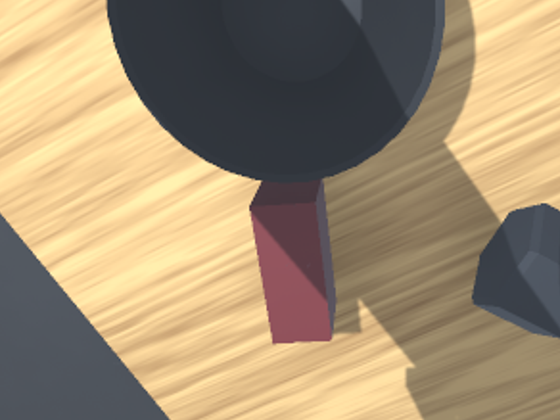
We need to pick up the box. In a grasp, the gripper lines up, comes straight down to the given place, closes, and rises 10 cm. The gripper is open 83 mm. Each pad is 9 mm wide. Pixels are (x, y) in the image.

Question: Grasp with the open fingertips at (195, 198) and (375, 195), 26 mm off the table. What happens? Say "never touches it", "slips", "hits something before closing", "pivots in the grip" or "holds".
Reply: holds
